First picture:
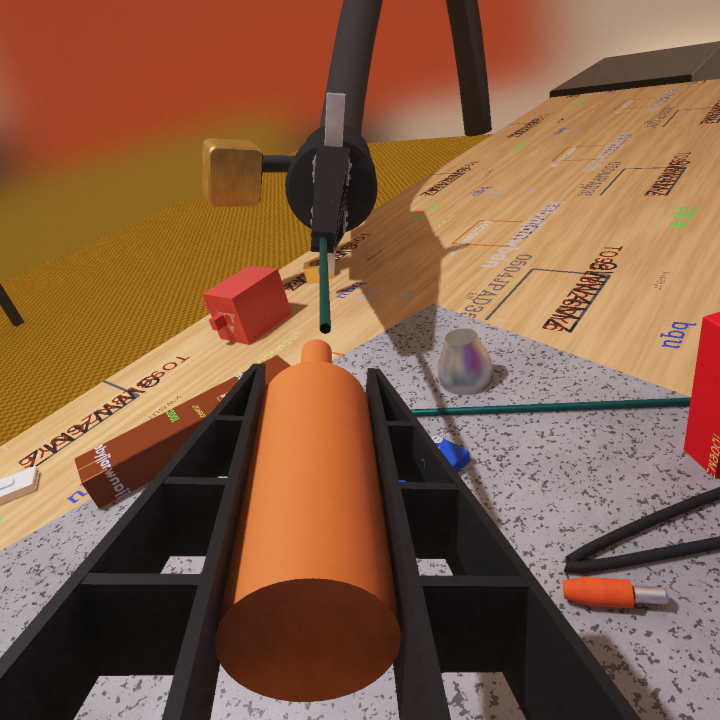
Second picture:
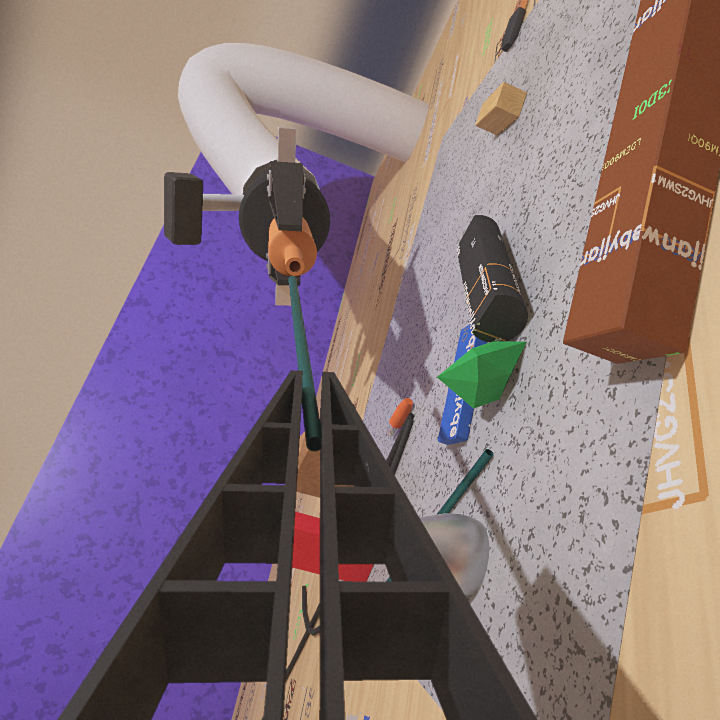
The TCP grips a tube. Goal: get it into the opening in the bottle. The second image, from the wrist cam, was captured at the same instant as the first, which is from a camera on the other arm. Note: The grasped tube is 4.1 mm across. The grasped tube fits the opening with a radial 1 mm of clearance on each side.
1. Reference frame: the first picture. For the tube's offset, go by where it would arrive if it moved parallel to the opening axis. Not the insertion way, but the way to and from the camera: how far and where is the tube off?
1.6 mm too close to the camera
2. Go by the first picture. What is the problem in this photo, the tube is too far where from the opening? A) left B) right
B
